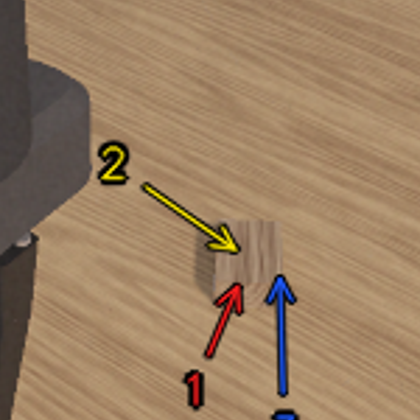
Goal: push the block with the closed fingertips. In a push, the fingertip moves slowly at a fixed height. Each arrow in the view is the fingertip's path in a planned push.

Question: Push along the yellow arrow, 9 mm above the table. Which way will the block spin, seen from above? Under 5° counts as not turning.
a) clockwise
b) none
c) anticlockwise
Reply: a
